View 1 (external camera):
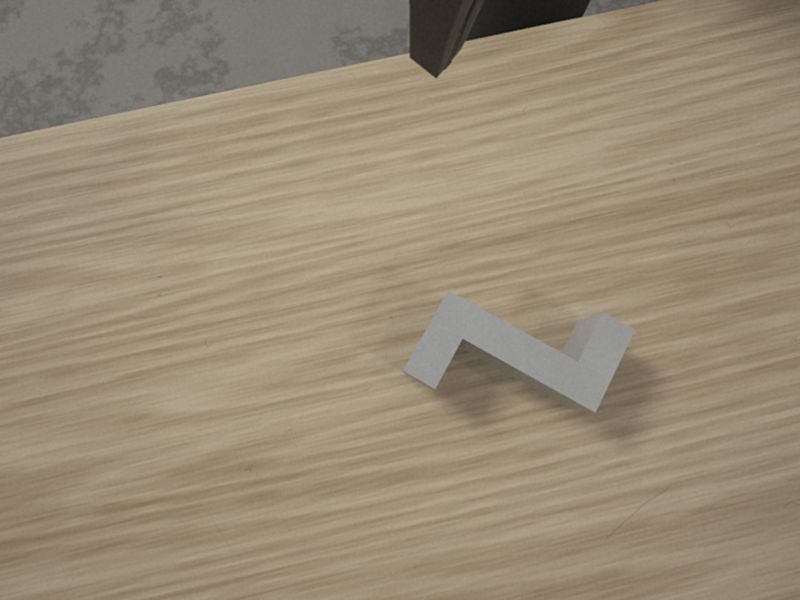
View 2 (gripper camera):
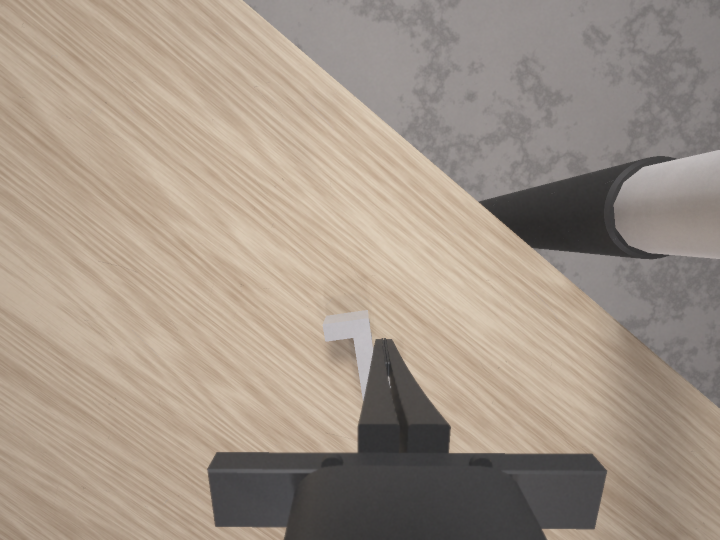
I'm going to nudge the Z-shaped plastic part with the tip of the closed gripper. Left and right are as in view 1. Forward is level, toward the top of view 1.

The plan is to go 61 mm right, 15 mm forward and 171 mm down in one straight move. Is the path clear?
No.
